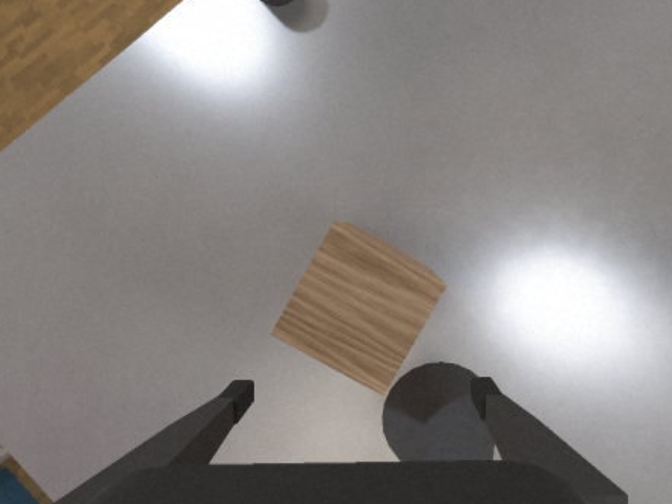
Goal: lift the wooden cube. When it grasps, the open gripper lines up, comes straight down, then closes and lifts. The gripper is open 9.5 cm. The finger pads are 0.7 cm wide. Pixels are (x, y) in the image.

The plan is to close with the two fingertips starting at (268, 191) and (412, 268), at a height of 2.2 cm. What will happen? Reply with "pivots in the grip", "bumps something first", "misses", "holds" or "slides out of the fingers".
bumps something first
